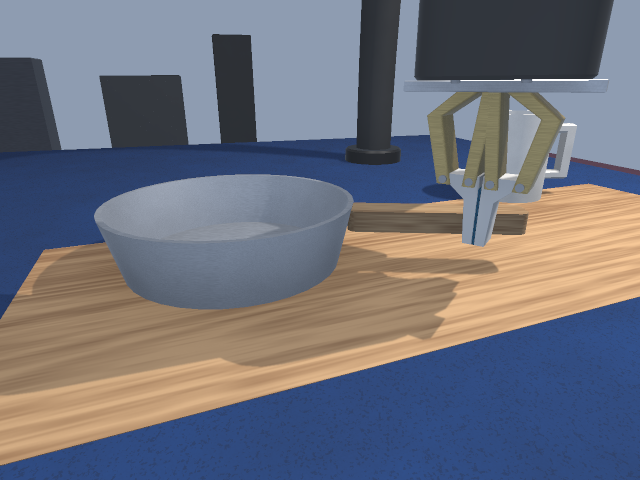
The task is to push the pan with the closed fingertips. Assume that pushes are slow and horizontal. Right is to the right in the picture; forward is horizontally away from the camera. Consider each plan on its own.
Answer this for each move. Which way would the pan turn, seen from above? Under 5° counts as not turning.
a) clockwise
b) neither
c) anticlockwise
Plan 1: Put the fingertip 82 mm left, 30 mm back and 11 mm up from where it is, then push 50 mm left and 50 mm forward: b
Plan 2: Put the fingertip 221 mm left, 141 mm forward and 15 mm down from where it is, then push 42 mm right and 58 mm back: b
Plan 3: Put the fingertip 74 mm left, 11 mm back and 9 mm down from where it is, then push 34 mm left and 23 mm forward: b
